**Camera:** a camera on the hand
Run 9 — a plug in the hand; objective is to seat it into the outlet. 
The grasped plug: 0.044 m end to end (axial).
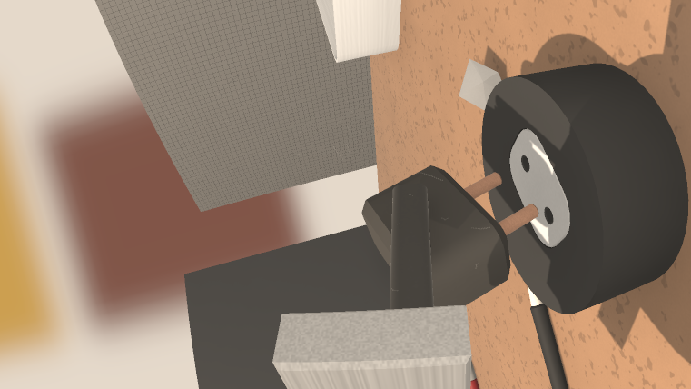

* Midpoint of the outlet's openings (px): (536, 189)
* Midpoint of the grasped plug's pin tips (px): (516, 192)
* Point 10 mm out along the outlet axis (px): (509, 196)
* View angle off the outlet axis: 64.3 degrees
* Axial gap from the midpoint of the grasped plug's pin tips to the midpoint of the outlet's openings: 8 mm
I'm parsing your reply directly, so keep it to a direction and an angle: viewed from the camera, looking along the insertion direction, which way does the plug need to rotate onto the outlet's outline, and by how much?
clockwise 28.0°
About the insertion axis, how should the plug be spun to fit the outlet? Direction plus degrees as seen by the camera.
CW 28.0°
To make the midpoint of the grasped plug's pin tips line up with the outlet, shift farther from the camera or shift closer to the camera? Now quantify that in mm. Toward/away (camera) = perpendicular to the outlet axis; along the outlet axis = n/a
3 mm farther
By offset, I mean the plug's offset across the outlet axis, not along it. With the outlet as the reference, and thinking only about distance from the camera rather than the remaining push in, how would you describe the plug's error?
Closer to the camera than the target
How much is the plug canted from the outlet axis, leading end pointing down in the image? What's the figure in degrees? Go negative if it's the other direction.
-13.2
